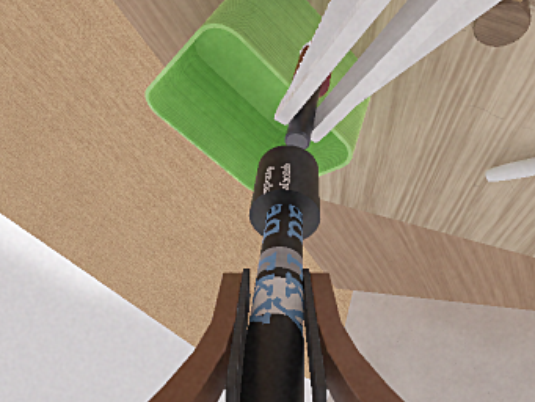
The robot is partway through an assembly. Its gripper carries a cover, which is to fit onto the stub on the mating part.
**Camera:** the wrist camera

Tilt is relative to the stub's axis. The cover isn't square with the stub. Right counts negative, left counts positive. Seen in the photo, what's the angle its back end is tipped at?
-5°
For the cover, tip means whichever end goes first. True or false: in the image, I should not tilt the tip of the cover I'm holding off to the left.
True
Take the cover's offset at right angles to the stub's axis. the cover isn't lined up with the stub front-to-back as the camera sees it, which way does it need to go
back, away from the camera
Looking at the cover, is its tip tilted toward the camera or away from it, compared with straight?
away
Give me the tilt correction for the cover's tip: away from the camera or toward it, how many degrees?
Toward the camera, 8°
